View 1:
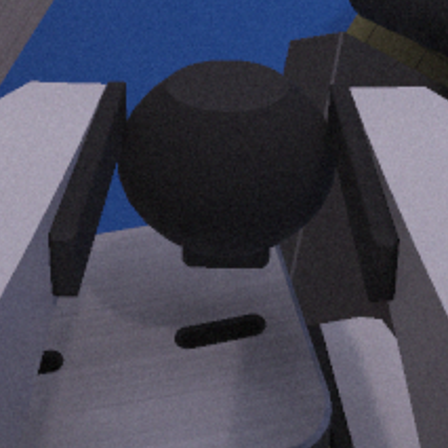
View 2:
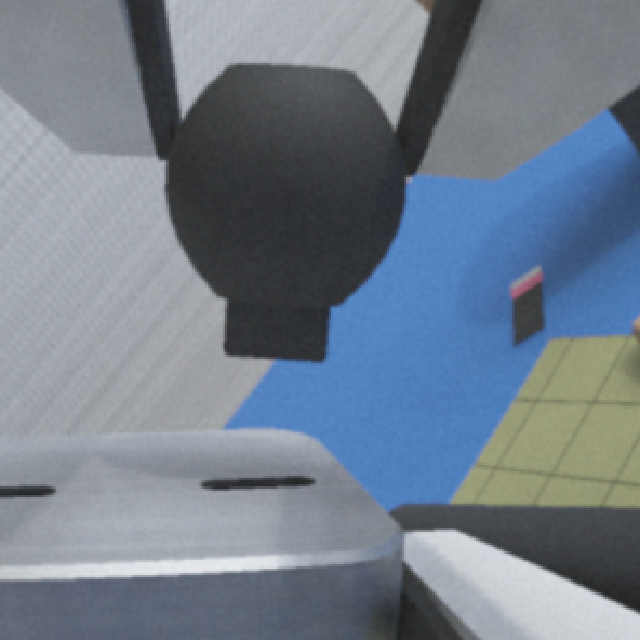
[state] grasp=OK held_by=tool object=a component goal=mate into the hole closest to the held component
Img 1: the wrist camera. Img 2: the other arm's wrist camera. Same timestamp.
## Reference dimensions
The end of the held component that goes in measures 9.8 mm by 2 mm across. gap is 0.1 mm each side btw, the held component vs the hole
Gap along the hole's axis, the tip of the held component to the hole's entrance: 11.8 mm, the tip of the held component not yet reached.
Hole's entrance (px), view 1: (220, 331)
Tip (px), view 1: (225, 261)
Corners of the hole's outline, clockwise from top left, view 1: (178, 331), (258, 315), (262, 330), (181, 346)
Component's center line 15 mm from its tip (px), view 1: (226, 171)
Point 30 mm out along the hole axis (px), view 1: (204, 164)
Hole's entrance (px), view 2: (258, 483)
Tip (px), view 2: (274, 358)
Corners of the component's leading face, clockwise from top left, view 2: (226, 352), (322, 359), (323, 363), (225, 356)
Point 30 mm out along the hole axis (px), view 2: (263, 162)
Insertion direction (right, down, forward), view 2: [0.01, 0.98, 0.20]
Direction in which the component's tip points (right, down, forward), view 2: [-0.04, 0.98, 0.20]
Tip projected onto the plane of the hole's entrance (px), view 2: (271, 477)
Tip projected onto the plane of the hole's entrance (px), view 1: (230, 319)
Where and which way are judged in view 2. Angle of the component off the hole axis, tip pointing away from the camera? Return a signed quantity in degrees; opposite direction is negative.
-1
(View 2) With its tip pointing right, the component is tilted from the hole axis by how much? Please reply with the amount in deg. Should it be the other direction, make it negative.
-3
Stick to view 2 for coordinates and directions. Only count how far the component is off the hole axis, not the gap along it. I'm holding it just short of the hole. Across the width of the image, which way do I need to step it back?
To the left.
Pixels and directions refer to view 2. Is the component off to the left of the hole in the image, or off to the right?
It's off to the right.
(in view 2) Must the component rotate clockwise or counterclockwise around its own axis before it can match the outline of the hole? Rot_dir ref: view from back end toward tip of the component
Counterclockwise
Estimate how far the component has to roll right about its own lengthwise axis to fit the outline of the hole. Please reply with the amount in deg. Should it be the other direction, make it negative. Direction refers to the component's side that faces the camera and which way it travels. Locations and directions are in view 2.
13
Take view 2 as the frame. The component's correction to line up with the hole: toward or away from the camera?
Toward
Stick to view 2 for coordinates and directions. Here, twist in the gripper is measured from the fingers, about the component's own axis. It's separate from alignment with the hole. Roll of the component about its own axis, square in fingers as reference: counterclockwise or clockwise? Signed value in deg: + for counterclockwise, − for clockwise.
0
